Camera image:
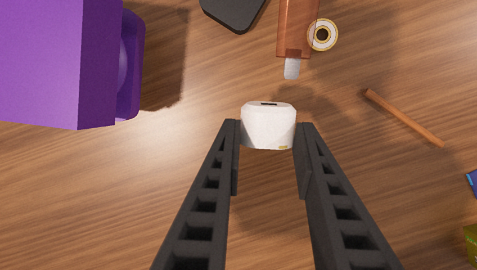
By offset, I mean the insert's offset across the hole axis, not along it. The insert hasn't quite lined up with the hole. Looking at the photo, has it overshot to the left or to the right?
It has overshot to the right.
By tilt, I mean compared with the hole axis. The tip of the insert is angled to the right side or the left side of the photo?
It is angled to the left side.
